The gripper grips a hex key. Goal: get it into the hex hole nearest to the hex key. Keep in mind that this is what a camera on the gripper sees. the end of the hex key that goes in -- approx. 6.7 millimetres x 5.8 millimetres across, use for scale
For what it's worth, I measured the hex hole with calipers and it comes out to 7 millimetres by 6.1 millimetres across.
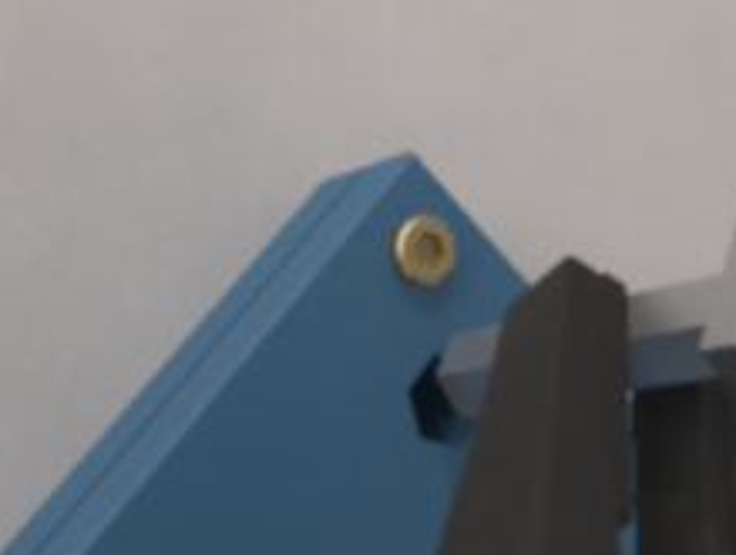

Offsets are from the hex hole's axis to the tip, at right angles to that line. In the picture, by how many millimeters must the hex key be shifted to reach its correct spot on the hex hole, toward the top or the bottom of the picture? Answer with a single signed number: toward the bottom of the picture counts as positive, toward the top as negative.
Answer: +2 mm
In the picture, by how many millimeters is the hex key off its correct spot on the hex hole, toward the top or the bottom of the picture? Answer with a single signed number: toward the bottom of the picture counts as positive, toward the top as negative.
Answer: -2 mm
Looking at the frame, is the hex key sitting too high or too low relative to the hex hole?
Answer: Too high
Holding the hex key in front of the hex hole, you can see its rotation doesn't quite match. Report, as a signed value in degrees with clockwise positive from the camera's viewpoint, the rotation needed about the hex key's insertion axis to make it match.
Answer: +16 degrees
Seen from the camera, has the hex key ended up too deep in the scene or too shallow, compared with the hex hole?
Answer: Too deep
